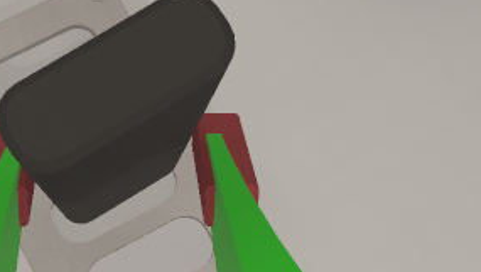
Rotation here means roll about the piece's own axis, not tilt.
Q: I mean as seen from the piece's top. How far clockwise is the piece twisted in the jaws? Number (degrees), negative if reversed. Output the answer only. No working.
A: -32
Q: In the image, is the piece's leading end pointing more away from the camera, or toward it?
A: away
